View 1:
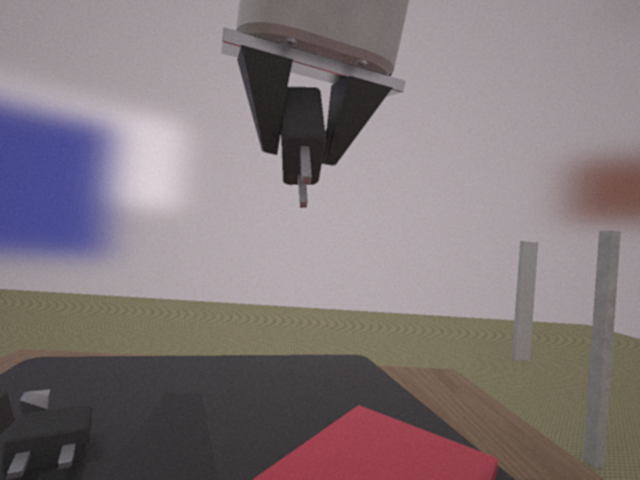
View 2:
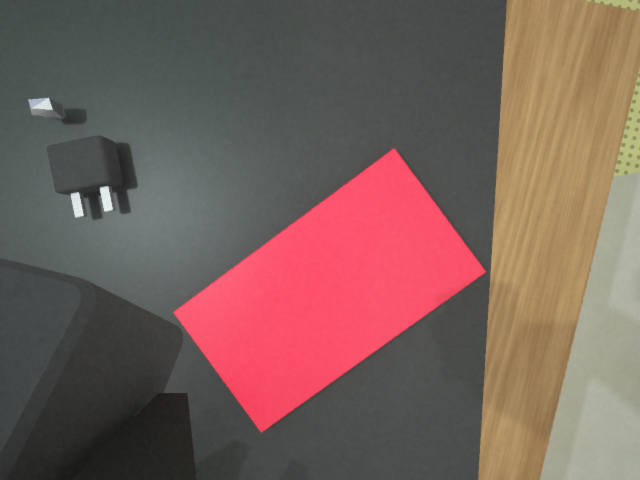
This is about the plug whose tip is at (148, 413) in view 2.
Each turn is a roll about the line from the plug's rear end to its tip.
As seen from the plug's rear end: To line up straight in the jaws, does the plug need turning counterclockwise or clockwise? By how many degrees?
14° counterclockwise

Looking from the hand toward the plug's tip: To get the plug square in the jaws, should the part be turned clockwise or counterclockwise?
counterclockwise

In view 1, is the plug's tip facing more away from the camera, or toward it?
toward

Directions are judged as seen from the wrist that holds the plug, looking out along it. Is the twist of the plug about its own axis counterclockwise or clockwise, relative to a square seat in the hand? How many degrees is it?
14° clockwise
